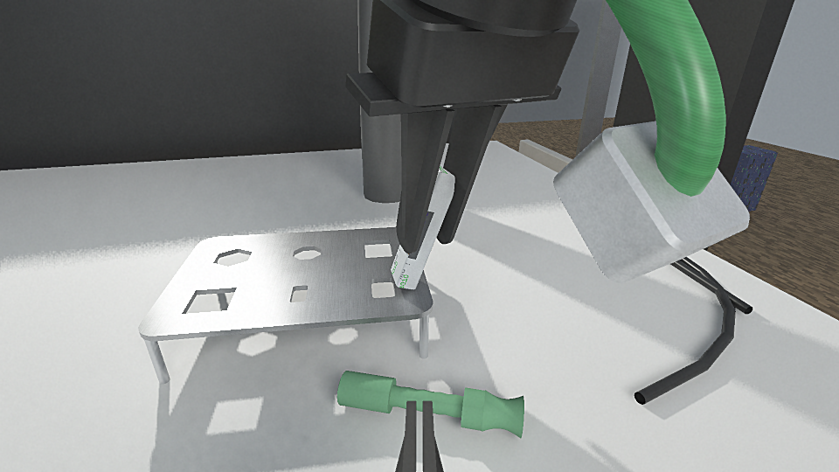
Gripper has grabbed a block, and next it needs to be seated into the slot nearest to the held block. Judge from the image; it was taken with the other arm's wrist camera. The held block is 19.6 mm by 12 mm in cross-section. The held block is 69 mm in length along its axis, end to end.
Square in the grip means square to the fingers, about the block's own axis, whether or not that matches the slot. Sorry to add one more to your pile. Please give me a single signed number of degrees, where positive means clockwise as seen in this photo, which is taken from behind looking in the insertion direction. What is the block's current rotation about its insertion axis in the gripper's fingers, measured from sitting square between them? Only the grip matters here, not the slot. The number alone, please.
17
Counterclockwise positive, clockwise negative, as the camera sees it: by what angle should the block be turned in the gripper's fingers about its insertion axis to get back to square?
17°
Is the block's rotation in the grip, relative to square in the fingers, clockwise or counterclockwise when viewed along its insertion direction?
Clockwise
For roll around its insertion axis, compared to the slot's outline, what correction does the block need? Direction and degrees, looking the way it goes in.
Clockwise 6°
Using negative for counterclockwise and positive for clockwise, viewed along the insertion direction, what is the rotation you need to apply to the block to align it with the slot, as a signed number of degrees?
+6°
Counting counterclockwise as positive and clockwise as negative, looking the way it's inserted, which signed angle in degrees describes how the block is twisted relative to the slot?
6°
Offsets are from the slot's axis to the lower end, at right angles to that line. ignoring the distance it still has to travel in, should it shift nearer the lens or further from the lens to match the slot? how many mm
nearer the lens, 4.0 mm
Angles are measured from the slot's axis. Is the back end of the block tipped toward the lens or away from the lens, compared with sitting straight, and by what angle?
Away from the lens, 2°
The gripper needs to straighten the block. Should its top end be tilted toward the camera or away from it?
toward
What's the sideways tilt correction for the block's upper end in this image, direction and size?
Left, 19°
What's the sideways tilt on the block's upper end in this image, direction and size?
Right, 19°
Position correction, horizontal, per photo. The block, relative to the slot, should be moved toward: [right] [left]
Left
